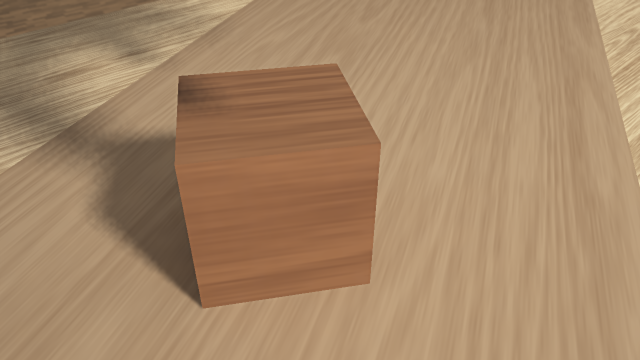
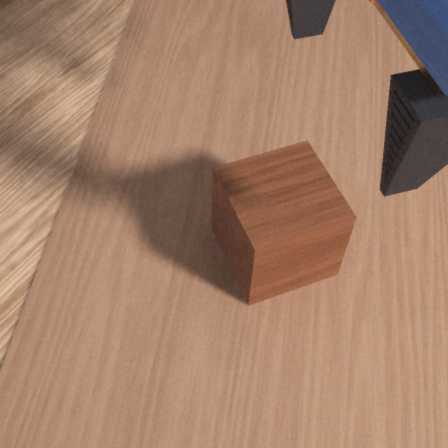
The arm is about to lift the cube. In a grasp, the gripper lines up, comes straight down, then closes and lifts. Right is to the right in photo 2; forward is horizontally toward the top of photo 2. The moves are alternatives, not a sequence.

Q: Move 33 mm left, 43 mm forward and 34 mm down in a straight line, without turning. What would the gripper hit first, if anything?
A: Nothing

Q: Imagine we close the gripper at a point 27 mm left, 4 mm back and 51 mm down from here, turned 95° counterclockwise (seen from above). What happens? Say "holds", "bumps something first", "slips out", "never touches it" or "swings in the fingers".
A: never touches it

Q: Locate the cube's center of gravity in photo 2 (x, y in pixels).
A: (277, 223)

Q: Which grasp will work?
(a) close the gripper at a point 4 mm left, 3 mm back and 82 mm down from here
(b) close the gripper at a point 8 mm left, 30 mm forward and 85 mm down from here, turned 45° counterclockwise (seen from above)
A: (a)

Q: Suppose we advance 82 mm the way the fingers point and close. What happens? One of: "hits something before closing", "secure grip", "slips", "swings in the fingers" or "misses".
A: secure grip

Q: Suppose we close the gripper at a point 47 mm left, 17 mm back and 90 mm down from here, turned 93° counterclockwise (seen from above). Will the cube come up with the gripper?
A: No

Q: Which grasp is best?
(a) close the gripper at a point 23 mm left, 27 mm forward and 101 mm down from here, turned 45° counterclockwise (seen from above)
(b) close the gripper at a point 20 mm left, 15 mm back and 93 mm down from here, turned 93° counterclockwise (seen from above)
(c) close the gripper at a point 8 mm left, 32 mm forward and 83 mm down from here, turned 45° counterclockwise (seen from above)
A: (b)

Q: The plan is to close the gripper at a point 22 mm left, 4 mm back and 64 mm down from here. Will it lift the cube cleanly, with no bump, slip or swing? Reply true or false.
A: true

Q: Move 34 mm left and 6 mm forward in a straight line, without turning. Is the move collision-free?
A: Yes.

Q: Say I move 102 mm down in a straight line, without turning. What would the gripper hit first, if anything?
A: Nothing

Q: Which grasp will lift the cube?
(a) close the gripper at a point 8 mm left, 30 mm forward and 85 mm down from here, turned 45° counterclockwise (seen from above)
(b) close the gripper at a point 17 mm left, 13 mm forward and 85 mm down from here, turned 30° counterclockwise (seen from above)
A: (b)

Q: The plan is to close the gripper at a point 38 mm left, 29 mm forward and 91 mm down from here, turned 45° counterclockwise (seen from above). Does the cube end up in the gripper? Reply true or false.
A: false
